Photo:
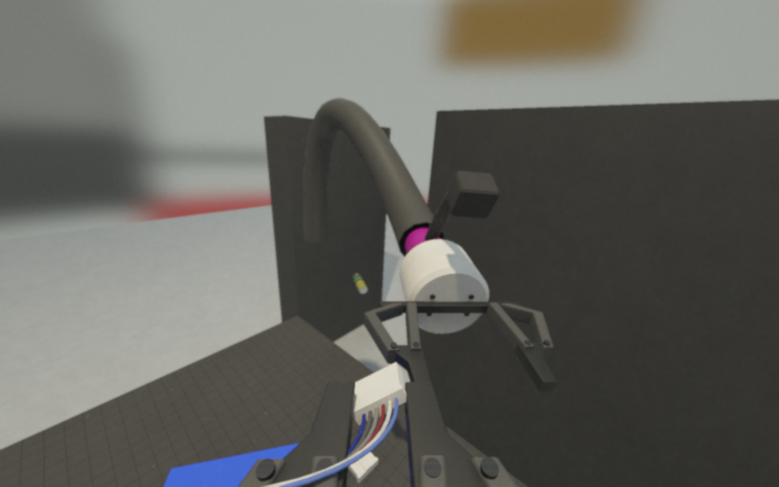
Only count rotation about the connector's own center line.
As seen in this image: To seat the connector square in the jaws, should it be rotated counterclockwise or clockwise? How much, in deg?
Clockwise, 28 degrees

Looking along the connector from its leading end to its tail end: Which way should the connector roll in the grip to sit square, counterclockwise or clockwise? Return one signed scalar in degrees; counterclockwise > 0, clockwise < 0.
28

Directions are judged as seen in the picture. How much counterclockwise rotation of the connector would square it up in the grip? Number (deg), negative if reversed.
-28
